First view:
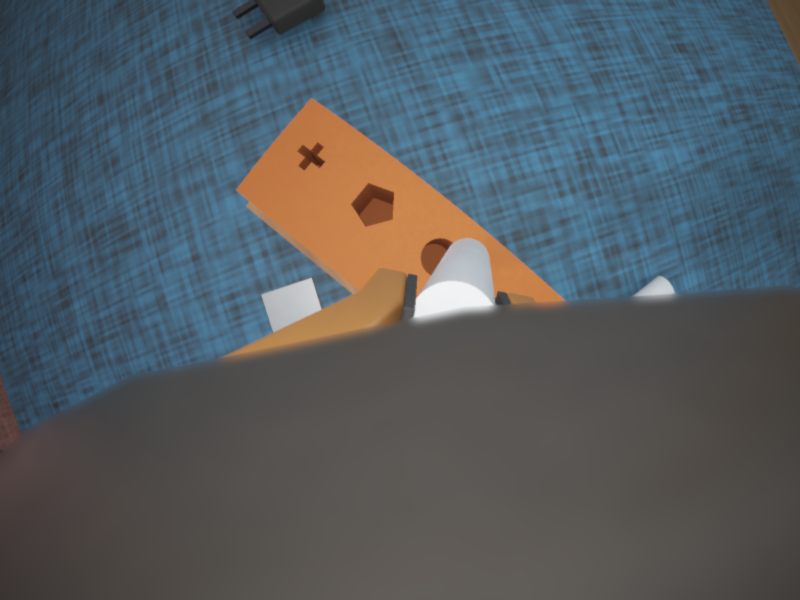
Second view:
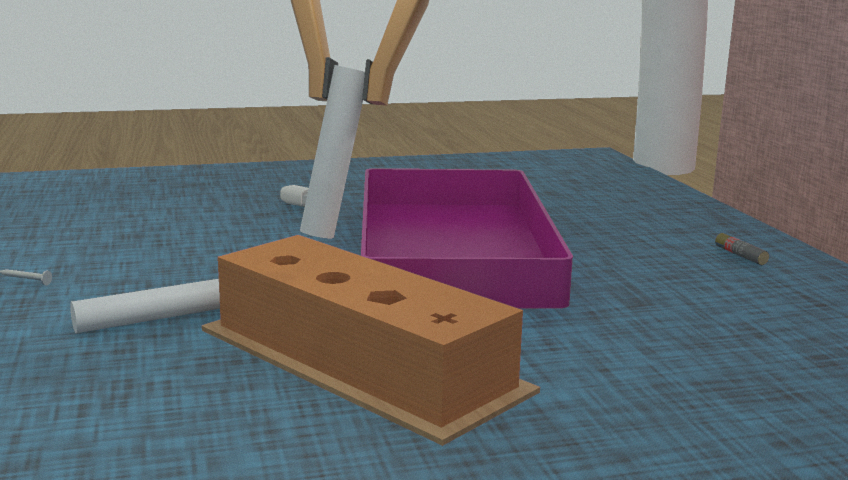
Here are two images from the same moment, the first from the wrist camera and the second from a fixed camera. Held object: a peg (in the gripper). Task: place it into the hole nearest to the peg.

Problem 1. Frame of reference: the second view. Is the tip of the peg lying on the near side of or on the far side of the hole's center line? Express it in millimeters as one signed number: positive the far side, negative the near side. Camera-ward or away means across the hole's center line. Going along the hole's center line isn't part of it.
2.9
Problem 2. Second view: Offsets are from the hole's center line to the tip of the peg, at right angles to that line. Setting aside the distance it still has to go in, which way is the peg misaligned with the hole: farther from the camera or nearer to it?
Farther
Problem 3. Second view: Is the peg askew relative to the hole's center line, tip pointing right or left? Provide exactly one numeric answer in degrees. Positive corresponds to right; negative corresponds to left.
-13
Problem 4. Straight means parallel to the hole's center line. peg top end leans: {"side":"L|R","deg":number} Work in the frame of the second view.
{"side":"R","deg":13}
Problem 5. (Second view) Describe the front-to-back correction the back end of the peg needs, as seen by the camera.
Leaning toward the camera
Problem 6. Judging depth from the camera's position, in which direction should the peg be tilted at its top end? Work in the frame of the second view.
Toward the camera's position
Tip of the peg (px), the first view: (467, 260)
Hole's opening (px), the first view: (440, 258)
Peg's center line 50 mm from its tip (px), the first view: (461, 287)
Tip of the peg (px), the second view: (316, 233)
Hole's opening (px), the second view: (333, 277)
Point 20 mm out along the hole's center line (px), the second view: (332, 240)
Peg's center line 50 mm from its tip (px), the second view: (337, 137)
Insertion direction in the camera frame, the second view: [-0.02, 0.95, 0.31]
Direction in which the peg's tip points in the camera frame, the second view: [-0.22, 0.97, 0.14]
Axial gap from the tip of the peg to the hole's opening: 22.9 mm
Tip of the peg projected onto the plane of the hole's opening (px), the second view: (317, 276)
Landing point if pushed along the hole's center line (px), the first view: (459, 261)
